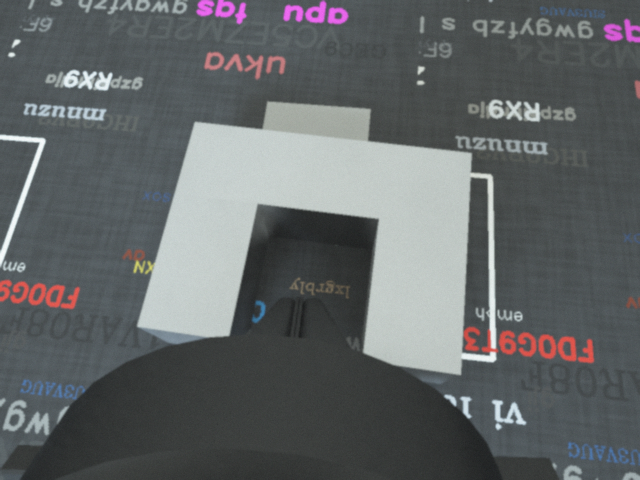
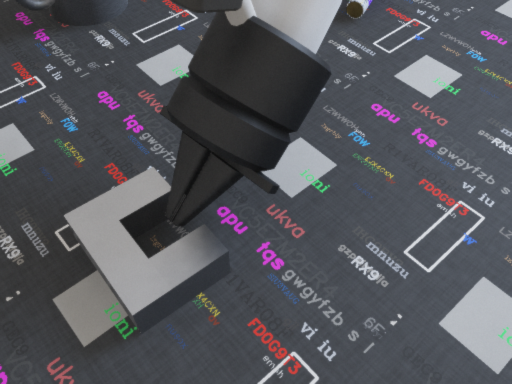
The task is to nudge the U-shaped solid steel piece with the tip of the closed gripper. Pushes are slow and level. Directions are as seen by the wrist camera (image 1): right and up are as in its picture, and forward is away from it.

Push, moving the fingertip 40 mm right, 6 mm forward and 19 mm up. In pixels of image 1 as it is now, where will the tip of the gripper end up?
(444, 240)

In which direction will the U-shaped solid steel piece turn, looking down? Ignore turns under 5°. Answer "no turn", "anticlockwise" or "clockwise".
anticlockwise
